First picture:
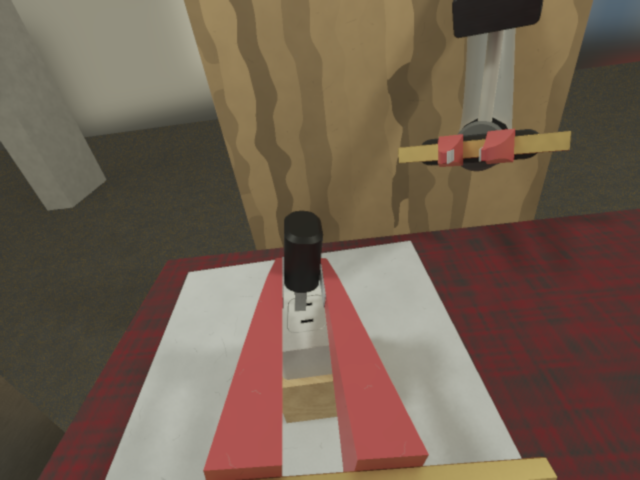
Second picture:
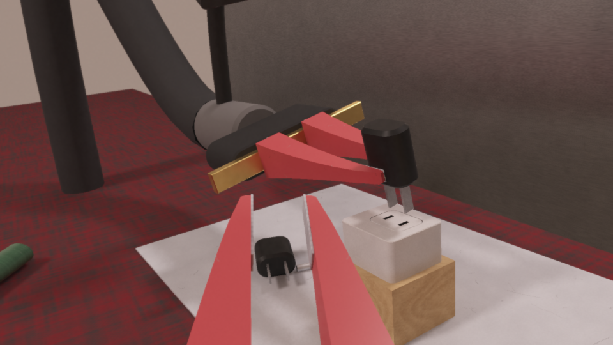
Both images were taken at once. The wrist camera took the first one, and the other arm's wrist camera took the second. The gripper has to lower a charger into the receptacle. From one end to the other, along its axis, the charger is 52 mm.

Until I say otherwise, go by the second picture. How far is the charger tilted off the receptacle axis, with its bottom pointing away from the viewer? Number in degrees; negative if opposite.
7
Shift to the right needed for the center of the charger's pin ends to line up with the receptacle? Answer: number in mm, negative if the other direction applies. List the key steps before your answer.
Bottom at (401, 208), receptacle at (395, 220)
Gap along the axis ≈ 7.1 mm
Pushed straight in, it lands at (401, 219)
Its miss has a component of 5.7 px to the right
Scale that way ≈ 1.74 px/mm
Offset = 5.7 / 1.74 = 3.3 mm
Answer: -3.3
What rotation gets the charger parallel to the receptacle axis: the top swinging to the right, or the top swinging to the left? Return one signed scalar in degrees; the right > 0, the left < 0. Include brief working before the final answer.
Bottom at (401, 208)
50 mm back along its center line: (384, 128)
If it were straight, that would be at (398, 123)
The difference has a component of 13.9 px to the left
At about 1.86 px/mm, that's 13.9 / 1.86 = 7.5 mm
Its top leans asin(7.5 / 50) = 9° that way, so its bottom points to the right
Answer: 9
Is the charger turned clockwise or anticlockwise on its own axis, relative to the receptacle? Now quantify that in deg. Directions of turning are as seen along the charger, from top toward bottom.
2° anticlockwise
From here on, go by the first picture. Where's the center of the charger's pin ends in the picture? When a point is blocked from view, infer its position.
(299, 302)
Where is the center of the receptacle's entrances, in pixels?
(306, 312)
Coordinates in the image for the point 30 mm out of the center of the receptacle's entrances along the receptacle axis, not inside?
(298, 272)
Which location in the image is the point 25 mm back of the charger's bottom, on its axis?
(301, 267)
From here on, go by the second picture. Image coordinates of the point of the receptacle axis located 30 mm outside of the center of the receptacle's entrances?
(394, 171)
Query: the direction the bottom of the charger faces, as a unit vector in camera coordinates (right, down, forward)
[0.25, 0.89, 0.38]
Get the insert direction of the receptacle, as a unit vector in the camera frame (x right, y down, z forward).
[0.09, 0.95, 0.30]
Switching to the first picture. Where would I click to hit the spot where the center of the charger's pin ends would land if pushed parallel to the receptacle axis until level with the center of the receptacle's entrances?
(301, 311)
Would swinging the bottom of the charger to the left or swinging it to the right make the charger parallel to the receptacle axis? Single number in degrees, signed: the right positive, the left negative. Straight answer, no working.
11
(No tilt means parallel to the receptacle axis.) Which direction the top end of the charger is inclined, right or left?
It is inclined to the right.
